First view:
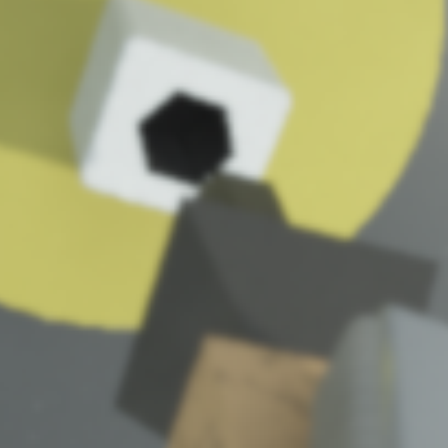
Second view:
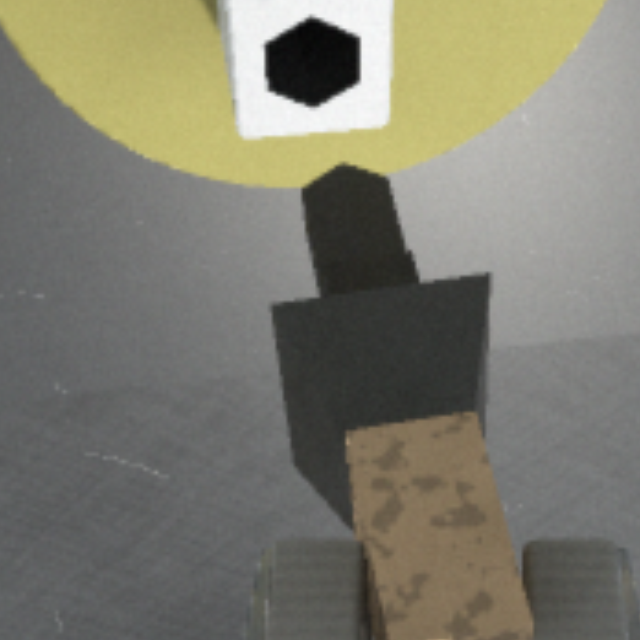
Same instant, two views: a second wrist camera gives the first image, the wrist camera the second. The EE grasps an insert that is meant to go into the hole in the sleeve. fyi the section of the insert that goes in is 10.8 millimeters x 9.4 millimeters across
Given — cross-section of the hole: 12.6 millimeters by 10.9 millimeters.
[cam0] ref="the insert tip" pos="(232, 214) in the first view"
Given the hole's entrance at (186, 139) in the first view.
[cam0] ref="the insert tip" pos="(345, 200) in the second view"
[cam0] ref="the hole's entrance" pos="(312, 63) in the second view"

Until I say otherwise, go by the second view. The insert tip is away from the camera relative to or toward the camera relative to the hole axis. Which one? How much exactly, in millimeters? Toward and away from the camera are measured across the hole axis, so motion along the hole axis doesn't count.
away, 1.7 mm
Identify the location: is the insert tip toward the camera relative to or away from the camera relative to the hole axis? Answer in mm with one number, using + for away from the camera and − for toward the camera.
1.7
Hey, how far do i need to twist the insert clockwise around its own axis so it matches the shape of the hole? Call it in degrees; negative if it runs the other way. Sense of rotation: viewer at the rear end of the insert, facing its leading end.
3.1
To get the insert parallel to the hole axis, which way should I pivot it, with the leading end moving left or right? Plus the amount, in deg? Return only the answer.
right, 0.4°
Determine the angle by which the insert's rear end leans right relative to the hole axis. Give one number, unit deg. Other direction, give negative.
0.4
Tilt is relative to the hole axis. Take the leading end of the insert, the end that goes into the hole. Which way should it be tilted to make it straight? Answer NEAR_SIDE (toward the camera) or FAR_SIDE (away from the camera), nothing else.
NEAR_SIDE
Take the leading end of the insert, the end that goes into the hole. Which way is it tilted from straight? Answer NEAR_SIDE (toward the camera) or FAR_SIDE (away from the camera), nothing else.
FAR_SIDE
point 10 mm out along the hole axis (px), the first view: (200, 174)
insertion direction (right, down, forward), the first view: [-0.27, -0.57, 0.78]
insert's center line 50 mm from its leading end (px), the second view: (433, 577)
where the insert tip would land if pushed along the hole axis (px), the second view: (317, 75)
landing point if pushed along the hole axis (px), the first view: (201, 140)
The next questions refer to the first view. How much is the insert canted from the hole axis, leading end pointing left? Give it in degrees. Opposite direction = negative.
-1.2
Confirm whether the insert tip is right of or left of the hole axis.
right
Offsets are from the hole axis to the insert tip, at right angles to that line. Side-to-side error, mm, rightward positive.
1.6 mm
